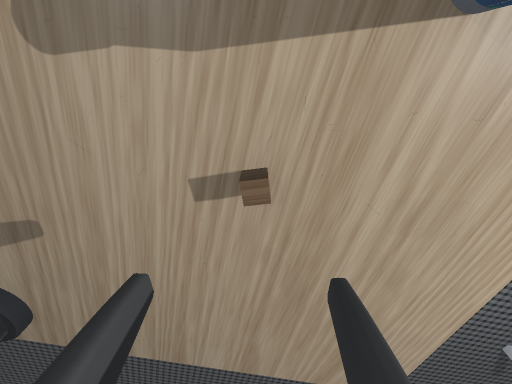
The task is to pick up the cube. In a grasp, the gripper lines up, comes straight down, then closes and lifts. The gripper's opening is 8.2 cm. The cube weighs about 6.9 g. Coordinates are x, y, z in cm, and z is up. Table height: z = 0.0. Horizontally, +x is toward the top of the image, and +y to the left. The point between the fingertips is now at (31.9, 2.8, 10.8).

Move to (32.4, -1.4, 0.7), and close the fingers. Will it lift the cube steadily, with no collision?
No.
